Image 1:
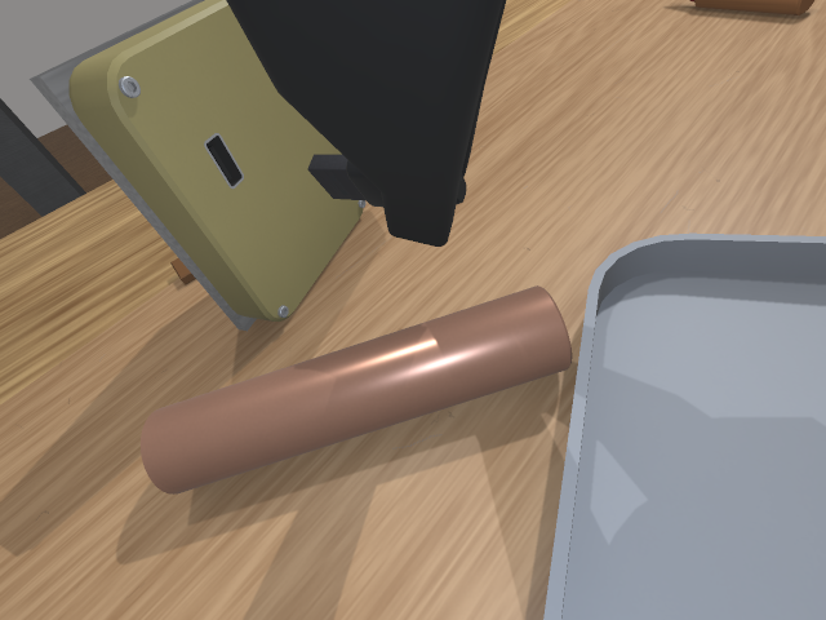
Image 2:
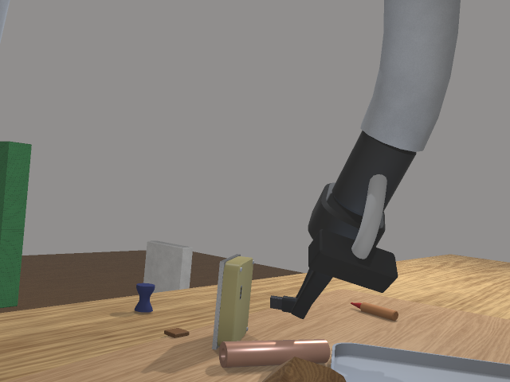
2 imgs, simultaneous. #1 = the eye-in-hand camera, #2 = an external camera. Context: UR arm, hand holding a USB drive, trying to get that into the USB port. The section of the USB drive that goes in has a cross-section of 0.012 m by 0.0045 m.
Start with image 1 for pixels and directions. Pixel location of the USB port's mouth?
(225, 161)
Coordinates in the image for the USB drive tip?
(323, 177)
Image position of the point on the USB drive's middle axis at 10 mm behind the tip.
(356, 178)
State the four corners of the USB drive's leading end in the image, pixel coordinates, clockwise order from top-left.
(313, 153), (338, 184), (332, 199), (306, 169)
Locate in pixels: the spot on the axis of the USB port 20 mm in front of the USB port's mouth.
(282, 159)
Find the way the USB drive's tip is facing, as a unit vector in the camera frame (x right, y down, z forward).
[-0.89, -0.16, 0.43]
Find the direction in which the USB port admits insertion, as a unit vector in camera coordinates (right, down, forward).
[-0.90, -0.12, 0.42]
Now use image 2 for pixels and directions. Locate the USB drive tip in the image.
(270, 301)
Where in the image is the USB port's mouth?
(240, 292)
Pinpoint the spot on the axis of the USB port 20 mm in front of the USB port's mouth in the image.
(260, 295)
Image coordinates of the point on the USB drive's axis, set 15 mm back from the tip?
(285, 304)
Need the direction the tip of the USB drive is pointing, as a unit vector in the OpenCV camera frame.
[-0.96, -0.10, 0.24]
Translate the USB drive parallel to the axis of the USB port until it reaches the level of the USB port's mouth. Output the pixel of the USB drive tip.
(240, 297)
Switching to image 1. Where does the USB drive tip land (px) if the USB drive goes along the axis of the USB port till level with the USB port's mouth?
(235, 178)
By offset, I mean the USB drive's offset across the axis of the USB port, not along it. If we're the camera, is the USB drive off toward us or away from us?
away from us
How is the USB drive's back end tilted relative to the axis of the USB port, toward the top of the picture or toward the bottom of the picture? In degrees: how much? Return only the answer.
2° down
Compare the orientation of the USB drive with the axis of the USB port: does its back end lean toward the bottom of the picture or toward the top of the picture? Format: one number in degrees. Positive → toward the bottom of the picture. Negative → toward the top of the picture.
2
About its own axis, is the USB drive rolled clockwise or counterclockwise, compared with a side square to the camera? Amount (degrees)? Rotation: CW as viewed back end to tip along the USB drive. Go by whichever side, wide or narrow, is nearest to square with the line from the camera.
36° clockwise
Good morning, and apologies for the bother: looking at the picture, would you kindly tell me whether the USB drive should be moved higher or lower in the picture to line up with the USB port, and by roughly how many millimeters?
Higher, by 4.5 mm
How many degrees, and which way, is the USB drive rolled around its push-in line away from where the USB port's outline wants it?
21° counterclockwise.
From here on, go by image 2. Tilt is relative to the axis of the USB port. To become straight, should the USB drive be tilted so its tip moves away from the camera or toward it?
It should be tilted so its tip moves toward the camera.
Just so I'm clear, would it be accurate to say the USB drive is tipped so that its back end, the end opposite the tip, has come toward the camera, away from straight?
Yes
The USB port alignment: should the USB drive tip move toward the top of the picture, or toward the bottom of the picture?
Up
